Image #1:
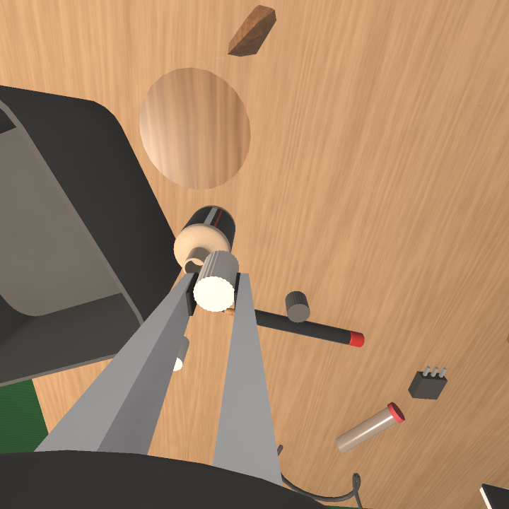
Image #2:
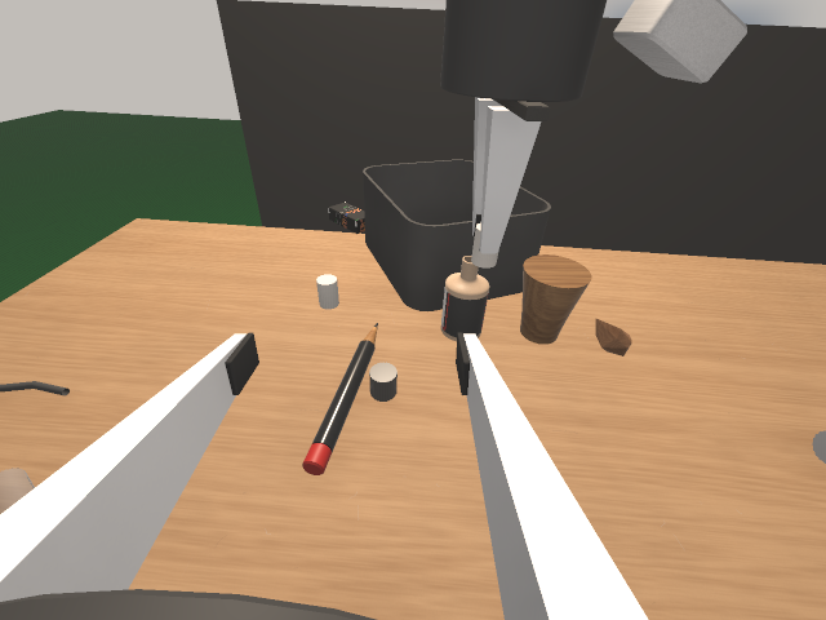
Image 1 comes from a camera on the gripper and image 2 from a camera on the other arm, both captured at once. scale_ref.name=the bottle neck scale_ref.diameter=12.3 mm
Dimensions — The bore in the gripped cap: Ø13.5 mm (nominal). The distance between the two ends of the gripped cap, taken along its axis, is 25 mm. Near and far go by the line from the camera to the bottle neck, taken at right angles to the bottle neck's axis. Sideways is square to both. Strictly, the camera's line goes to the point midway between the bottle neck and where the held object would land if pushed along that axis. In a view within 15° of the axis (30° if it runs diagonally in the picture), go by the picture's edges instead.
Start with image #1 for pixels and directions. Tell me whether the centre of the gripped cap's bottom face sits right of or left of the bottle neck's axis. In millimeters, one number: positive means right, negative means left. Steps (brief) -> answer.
Leading end at [221, 266], bottle neck at [194, 268]
Gap along the axis ≈ 6.6 mm
Pushed straight on, it lands at [223, 260]
Its miss has a component of 24.2 px right
Scale that way ≈ 1.96 px/mm
Offset = 24.2 / 1.96 = 12.3 mm
=> 12.3
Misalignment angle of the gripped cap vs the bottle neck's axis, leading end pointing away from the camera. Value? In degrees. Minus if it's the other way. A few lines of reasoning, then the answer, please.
Leading end at [221, 266]
20 mm back along its center line: [216, 288]
If it were straight, that would be at [216, 288]
The difference has a component of 0.0 px towards the camera
At about 2.0 px/mm, that's 0.0 / 2.0 = 0.0 mm
Its tail end leans asin(0.0 / 20) = 0° that way
=> 0
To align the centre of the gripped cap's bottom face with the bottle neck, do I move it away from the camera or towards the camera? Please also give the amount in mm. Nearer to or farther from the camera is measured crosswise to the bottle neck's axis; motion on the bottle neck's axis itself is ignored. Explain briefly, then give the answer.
Image #1: leading end at [221, 266], bottle neck at [194, 268]
Image #2: leading end at [483, 261], bottle neck at [471, 259]
Let g be the gap along the axis, d the offset away from image #1's camera, and s the offset to the right in image #1
s ≈ 12.4 mm
In image #1 it looks -6.3 mm out along the axis: 0.51 g + 0.86 d - 0.07 s = -6.3
In image #2 it looks -0.5 mm out along the axis: 0.88 g + 0.05 d - 0.47 s = -0.5
Solving: g = 6.6 mm, d = -10.3 mm
=> 10.3 mm away
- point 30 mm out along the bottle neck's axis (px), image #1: [179, 302]
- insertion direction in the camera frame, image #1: [0.00, -0.43, 0.90]
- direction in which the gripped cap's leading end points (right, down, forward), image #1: [0.00, -0.43, 0.90]
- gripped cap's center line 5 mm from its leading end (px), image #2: [484, 255]
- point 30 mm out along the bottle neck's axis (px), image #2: [476, 220]
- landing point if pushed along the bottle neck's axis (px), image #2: [482, 270]
